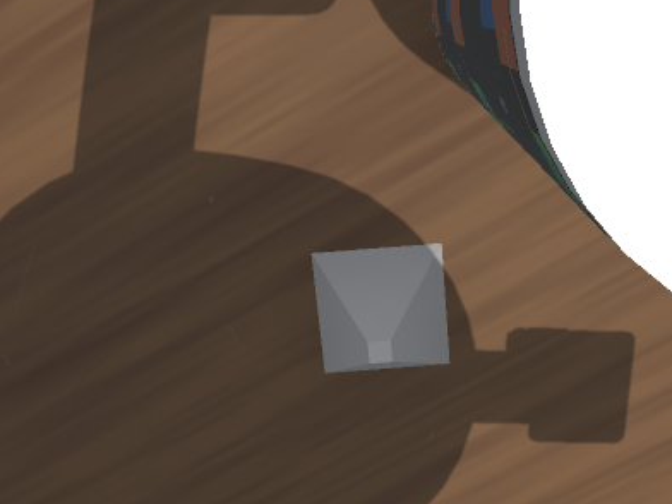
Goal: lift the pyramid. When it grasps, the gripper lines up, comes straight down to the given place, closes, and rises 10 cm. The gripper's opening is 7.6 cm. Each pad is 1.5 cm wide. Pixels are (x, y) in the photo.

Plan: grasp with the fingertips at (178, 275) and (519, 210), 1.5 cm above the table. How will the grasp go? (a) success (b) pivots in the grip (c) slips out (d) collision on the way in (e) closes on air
e
